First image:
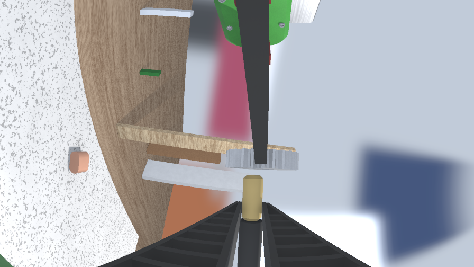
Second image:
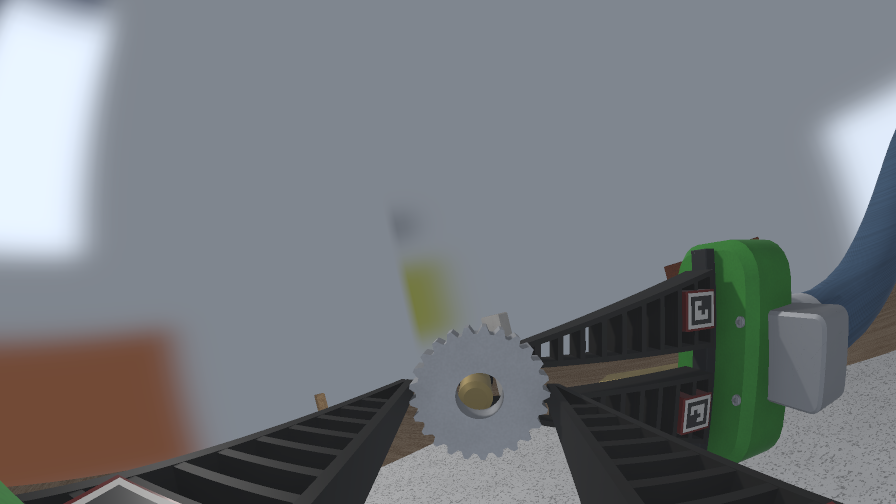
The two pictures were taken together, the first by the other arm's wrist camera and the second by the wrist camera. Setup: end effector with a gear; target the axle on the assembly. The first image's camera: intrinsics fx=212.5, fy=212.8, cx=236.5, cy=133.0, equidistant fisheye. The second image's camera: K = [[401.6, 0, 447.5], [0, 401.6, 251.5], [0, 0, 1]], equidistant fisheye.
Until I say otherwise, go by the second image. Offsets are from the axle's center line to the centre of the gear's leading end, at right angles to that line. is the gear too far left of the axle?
no
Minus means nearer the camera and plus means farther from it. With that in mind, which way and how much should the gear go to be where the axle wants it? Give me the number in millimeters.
+5 mm
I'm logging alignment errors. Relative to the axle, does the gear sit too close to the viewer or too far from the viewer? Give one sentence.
It sits too close to the viewer.
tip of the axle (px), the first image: (253, 175)
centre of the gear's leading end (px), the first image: (261, 169)
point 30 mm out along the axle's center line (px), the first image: (255, 125)
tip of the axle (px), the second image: (475, 399)
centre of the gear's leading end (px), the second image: (479, 388)
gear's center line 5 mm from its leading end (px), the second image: (479, 392)
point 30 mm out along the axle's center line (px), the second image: (474, 431)
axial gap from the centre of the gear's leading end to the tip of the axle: 4 mm
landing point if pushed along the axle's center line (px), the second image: (479, 385)
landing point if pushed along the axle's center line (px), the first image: (261, 175)
